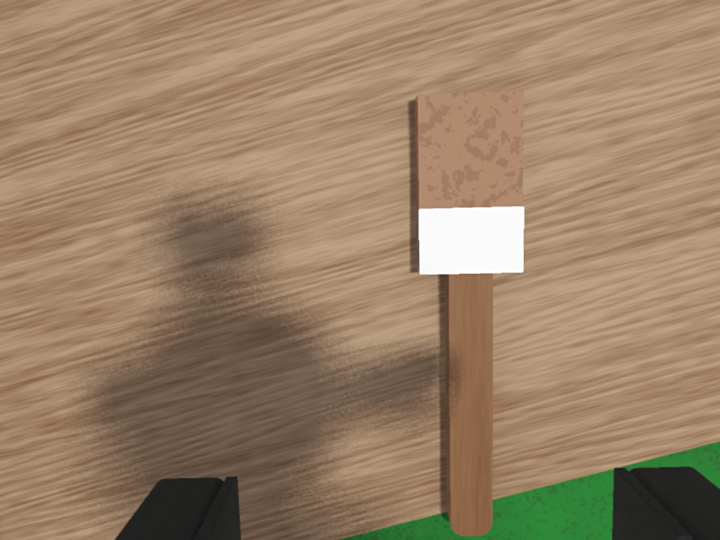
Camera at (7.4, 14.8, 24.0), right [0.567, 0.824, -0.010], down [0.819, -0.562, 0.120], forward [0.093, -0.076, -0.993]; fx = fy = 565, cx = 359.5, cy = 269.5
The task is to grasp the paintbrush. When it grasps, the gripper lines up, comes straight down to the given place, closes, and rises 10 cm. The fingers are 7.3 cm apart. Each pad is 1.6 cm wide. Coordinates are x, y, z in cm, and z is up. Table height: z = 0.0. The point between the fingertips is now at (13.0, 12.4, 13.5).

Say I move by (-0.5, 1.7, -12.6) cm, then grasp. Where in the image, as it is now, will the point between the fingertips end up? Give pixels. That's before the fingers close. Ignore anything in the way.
(420, 314)

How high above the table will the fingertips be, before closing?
1.0 cm

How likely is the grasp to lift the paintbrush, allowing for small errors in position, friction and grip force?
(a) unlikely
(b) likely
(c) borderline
c
